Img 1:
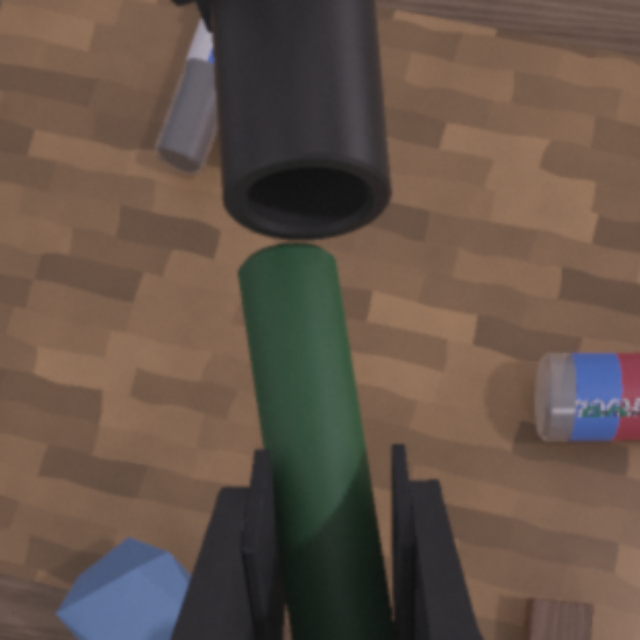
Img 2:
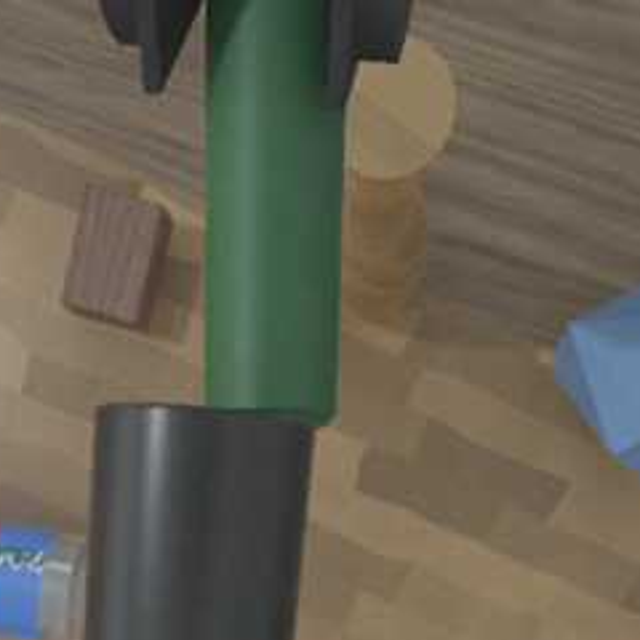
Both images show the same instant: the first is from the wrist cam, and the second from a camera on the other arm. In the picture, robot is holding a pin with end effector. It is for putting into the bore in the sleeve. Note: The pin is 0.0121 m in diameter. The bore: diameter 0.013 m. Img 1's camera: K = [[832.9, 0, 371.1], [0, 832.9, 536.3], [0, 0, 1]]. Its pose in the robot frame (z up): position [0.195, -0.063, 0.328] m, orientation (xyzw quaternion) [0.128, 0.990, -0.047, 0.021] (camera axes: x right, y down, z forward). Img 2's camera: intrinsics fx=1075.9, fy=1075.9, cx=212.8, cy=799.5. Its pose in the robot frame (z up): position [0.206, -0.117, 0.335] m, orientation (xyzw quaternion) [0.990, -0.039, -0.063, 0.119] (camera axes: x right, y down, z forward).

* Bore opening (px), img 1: [308, 203]
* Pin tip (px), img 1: [286, 261]
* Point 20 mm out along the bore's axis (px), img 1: [321, 386]
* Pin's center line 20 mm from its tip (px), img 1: [310, 421]
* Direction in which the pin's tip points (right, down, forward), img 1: [-0.16, -0.98, 0.09]
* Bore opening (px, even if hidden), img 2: [205, 416]
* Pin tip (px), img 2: [270, 426]
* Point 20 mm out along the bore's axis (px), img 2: [226, 139]
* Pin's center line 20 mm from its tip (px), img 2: [274, 184]
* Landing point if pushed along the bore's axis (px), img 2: [269, 432]
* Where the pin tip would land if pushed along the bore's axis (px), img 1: [285, 257]
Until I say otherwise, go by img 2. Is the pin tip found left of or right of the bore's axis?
Right
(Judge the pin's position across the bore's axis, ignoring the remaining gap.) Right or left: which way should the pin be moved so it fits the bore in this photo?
left
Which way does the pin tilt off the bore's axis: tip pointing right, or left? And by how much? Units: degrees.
4 degrees right
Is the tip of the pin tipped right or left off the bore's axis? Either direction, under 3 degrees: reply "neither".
Right
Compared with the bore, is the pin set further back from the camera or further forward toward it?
Further back
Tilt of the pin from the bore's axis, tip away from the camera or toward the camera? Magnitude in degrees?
1 degree toward
